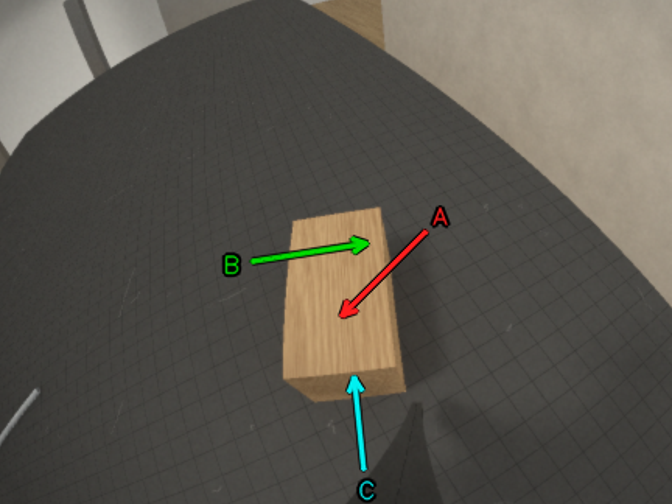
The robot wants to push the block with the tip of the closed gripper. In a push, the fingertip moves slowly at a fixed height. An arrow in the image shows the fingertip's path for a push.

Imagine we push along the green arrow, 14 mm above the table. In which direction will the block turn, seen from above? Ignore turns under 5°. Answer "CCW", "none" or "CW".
CW

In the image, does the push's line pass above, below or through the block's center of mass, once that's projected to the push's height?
Above it

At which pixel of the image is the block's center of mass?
(344, 304)

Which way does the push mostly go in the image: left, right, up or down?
right
